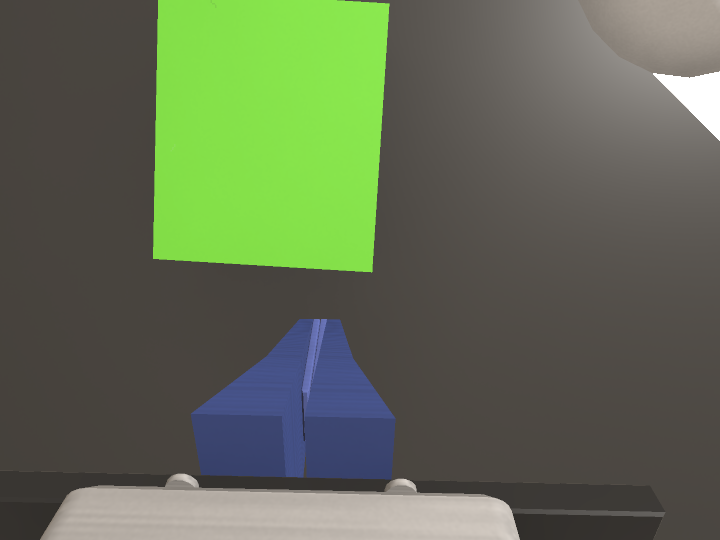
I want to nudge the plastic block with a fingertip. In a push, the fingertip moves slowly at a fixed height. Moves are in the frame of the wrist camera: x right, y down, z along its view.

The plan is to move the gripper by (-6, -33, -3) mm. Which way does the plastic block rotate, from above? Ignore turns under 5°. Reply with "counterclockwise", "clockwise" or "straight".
straight

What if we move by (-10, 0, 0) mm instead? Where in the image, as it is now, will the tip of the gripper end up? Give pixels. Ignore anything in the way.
(281, 341)
